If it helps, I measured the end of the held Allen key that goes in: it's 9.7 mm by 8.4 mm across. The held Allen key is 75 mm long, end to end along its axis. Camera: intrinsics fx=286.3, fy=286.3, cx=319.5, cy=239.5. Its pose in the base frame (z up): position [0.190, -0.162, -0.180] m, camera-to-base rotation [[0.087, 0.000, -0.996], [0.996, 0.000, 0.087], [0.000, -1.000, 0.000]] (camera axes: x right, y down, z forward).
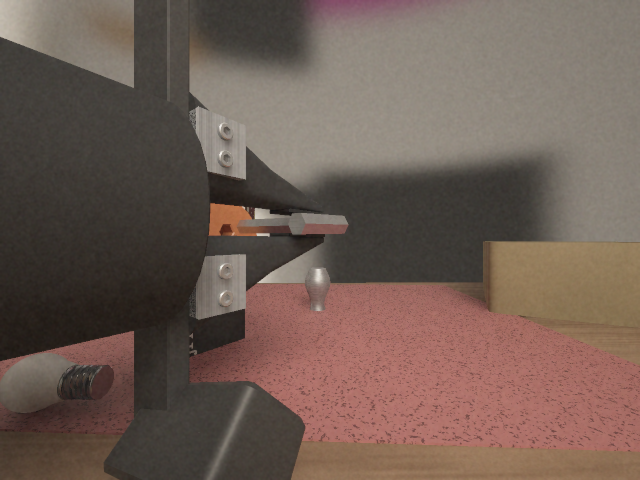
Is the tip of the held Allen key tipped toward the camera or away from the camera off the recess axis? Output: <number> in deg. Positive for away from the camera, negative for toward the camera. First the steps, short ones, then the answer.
If it were straight, the held Allen key would be seen about 39° from end-on
It's seen about 35° from end-on
Its tail end leans 39 - 35 = 4° toward the camera, so its tip points away from the camera
Answer: 4
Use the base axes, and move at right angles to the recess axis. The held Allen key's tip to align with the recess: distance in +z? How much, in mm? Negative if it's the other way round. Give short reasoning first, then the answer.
Move down in the image ≈ 3.0 mm, along [-0.04, 0.04, -1.00]
Move away from the camera ≈ -0.8 mm, along [-0.75, 0.66, 0.06]
z: 3.0 × -1.0 + -0.8 × 0.06 = -3.0 mm
Answer: -3.0
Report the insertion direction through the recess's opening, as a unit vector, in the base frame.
[-0.66, -0.75, 0.00]
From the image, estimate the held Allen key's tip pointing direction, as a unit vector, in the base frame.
[-0.70, -0.71, 0.01]
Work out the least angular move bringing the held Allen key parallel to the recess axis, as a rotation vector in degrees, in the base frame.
[1, -1, 3]
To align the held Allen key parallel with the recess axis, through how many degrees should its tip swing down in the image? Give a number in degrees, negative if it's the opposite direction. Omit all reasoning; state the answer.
1
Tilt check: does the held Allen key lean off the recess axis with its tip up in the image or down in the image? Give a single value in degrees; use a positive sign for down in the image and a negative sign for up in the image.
-1
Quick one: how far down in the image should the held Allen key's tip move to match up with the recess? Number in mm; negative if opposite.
3.0
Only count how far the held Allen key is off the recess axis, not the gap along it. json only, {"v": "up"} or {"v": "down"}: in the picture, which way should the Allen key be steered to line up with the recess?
{"v": "down"}
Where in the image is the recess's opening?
[227, 232]
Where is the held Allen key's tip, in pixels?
[242, 226]
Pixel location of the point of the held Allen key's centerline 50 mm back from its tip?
[301, 225]
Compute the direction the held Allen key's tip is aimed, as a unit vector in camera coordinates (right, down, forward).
[-0.77, -0.01, 0.64]
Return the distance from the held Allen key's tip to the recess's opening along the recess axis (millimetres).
14.8 mm
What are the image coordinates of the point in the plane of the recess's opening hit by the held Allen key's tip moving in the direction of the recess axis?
[227, 227]
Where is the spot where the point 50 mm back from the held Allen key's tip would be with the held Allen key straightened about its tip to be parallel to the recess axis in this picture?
[305, 224]
